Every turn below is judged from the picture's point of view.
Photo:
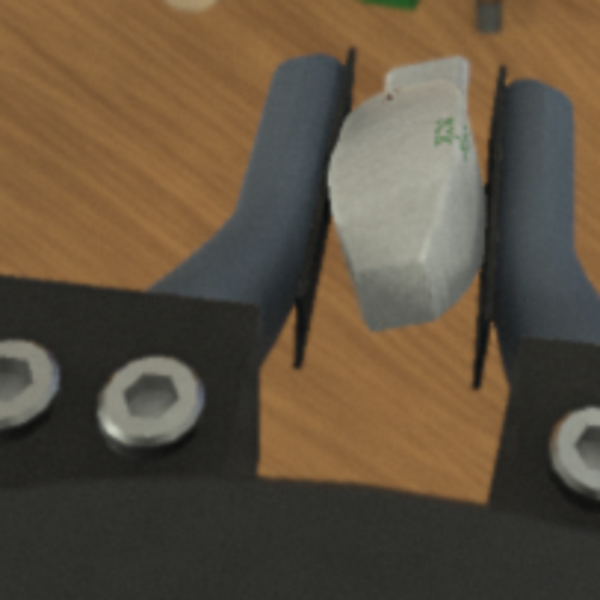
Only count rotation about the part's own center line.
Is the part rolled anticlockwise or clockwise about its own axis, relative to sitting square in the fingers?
anticlockwise
